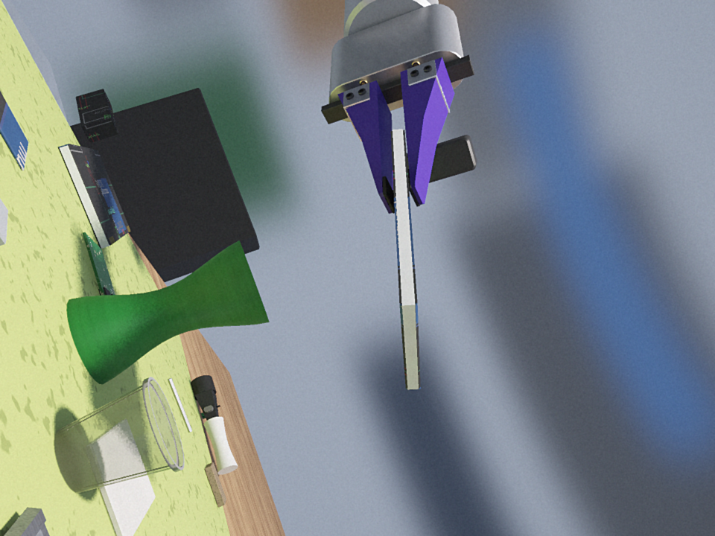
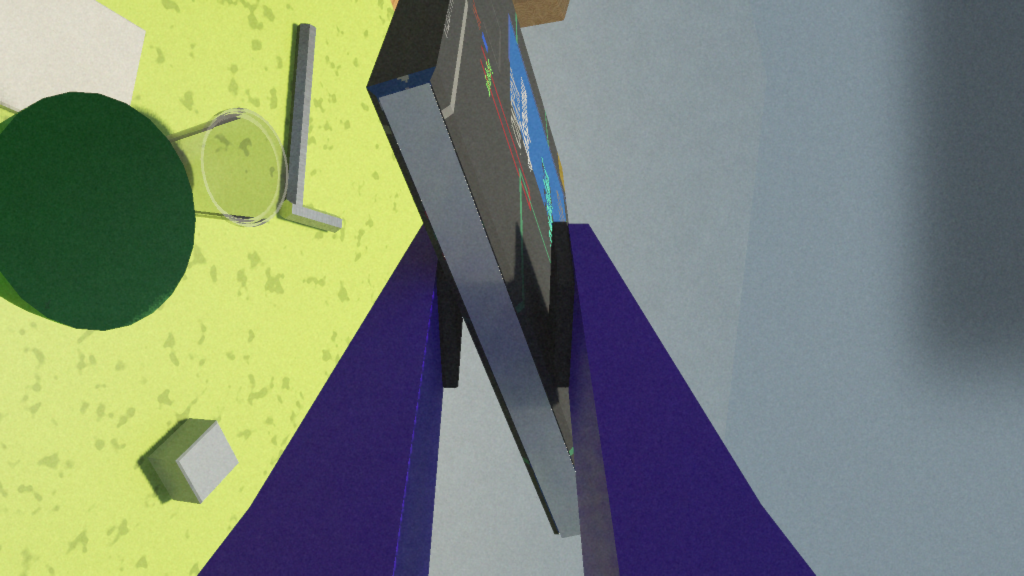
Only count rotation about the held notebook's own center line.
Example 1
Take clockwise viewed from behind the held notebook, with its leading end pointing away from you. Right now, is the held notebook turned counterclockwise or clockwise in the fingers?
Counterclockwise

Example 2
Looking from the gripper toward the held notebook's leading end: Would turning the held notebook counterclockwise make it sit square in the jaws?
No
